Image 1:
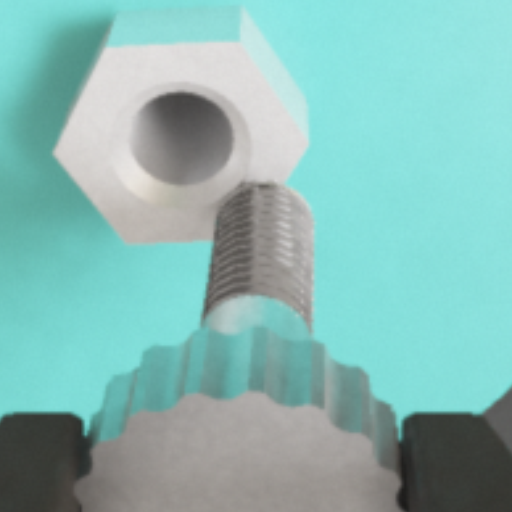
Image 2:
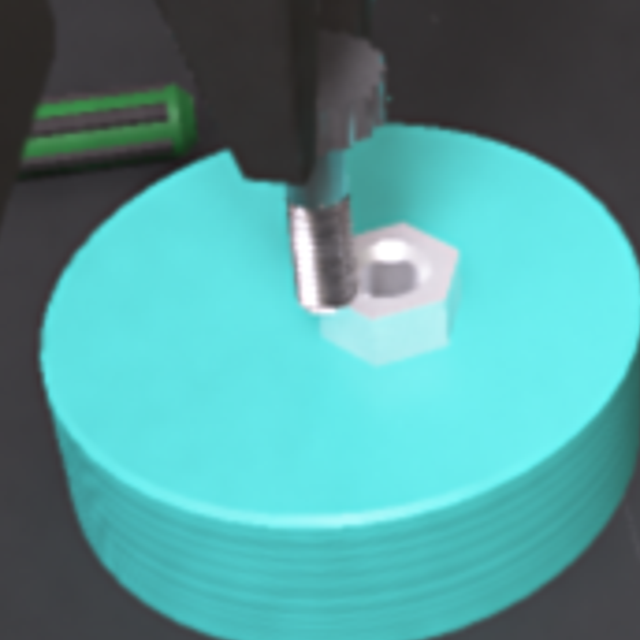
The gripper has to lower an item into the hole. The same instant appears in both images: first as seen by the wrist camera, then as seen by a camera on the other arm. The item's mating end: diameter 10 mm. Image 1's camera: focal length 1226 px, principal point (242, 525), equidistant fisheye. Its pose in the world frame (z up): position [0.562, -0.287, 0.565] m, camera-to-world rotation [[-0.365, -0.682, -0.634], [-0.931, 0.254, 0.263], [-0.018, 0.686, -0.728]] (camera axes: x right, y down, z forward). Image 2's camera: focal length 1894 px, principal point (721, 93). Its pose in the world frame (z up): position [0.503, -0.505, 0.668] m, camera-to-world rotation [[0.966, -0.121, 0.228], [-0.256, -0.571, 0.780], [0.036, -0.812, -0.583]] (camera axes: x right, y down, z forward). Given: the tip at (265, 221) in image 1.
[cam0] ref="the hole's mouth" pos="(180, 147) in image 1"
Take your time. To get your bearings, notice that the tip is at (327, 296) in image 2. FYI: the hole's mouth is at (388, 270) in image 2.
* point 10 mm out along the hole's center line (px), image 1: (173, 195)
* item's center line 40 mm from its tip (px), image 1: (242, 489)
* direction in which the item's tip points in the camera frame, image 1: [0.06, -0.69, 0.73]
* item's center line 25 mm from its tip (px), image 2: (315, 172)
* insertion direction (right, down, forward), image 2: [-0.04, 0.81, 0.58]
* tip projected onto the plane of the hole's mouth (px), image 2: (327, 297)
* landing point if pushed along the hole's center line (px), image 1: (265, 220)

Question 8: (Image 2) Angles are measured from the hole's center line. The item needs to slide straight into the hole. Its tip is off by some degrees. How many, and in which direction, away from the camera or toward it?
2 degrees, toward the camera.

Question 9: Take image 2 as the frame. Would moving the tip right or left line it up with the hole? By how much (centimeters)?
right, 1.03 cm

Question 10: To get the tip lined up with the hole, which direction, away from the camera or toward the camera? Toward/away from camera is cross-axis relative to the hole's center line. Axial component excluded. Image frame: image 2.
away

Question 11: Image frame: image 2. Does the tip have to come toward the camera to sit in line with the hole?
no

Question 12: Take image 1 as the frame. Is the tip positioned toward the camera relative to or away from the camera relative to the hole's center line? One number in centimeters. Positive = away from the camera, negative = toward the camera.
+0.75
